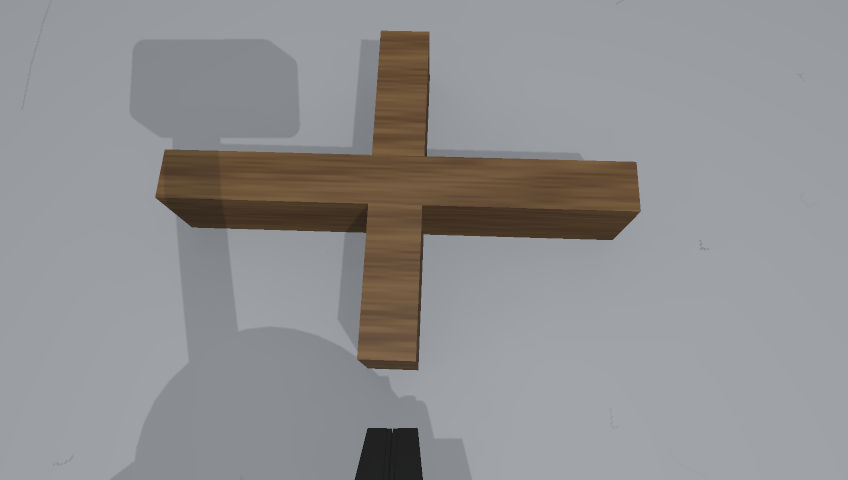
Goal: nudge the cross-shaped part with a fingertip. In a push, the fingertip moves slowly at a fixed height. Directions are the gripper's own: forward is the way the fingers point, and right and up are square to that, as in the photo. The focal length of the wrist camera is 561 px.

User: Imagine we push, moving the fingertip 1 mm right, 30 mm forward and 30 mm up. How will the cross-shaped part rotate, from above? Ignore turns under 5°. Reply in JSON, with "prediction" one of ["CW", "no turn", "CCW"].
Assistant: {"prediction": "no turn"}

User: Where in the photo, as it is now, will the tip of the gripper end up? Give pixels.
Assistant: (398, 279)

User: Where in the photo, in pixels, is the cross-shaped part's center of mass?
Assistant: (399, 196)

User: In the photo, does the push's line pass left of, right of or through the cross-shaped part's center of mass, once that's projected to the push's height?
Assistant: Through it
